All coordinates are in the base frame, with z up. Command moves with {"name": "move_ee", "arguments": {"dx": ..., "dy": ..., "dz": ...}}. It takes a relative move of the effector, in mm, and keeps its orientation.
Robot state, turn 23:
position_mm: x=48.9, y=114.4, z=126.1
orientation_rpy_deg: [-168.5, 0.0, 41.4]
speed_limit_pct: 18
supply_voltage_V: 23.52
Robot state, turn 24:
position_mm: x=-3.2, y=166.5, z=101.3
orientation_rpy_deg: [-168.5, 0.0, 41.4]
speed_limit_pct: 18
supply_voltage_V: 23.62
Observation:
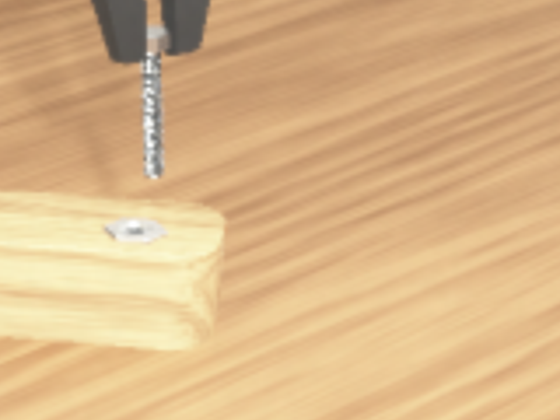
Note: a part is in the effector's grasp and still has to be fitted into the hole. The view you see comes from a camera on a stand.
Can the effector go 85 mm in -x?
{"name": "move_ee", "arguments": {"dx": -85.0, "dy": 0.0, "dz": 0.0}}
